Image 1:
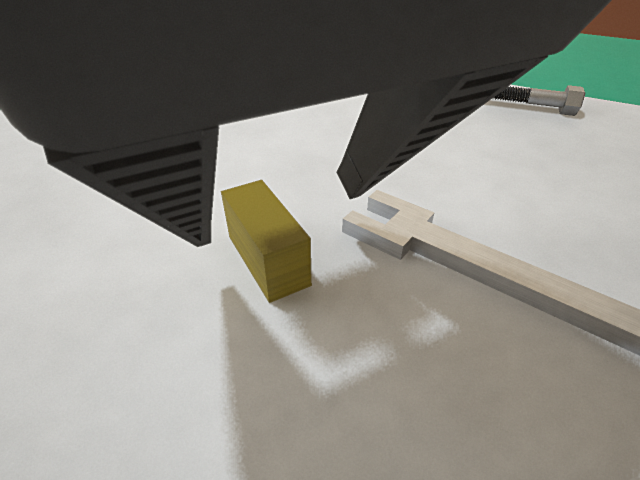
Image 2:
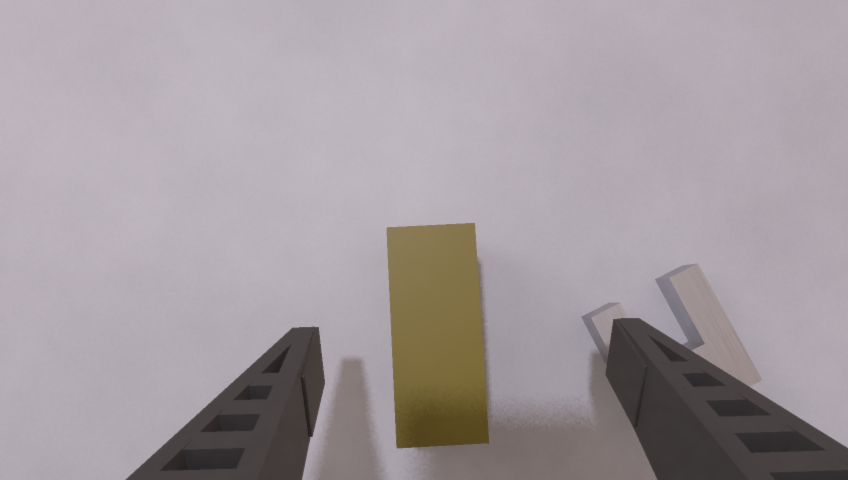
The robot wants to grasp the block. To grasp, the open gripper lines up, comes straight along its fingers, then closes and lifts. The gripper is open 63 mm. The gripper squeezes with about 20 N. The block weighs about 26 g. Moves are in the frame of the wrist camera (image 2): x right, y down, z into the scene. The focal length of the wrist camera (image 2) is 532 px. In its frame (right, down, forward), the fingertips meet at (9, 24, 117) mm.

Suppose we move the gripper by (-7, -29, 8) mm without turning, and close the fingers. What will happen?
It's held firmly, and lifts cleanly.
